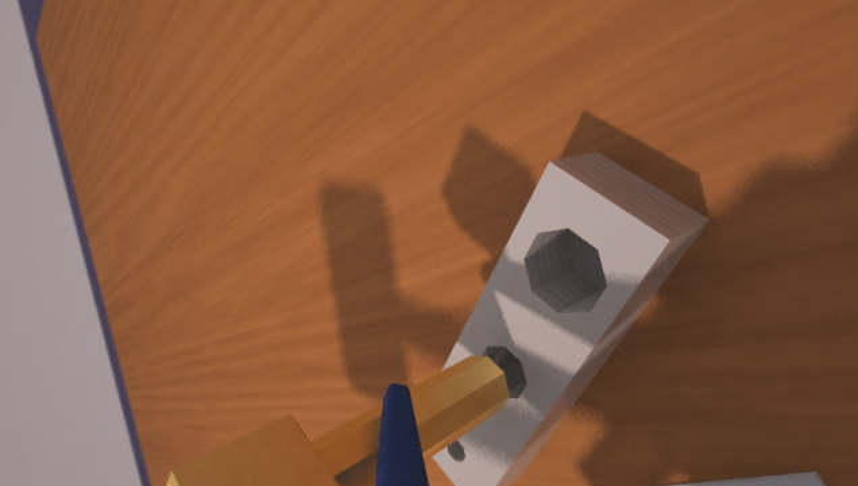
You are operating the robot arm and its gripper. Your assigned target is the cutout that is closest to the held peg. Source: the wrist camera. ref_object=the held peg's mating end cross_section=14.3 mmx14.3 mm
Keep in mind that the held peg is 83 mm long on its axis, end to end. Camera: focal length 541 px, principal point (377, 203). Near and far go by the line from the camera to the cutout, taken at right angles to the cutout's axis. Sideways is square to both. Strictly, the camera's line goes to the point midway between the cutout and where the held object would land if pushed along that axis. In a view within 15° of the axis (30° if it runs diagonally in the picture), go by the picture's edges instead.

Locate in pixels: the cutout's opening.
(502, 372)
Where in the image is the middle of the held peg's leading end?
(486, 381)
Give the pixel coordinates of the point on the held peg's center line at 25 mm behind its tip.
(422, 420)
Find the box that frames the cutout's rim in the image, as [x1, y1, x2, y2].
[480, 346, 526, 398]
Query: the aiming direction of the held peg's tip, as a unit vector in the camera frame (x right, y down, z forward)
[0.74, -0.16, 0.65]
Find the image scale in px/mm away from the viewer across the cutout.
2.6
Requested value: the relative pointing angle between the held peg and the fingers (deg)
51
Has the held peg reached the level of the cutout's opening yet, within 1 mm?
No
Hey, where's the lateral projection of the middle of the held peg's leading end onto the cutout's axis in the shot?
(487, 381)
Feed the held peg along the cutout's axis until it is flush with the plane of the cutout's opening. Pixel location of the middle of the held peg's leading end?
(502, 372)
